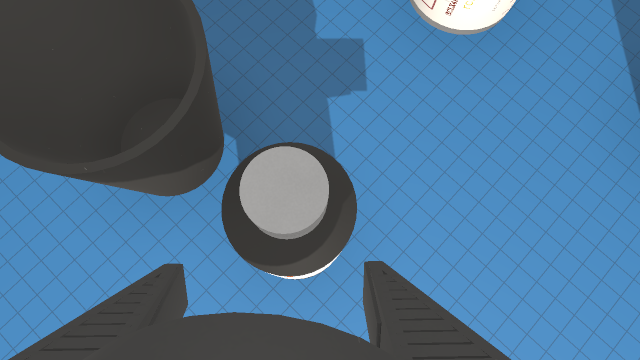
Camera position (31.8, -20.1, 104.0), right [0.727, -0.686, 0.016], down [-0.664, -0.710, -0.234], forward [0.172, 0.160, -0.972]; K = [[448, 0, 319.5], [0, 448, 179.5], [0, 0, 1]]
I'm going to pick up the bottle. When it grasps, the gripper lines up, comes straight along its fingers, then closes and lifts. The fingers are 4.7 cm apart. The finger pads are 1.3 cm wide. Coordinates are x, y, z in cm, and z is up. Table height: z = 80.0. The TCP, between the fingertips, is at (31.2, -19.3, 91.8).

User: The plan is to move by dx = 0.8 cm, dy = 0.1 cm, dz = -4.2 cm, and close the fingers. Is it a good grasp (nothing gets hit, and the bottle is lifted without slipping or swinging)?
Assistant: No.
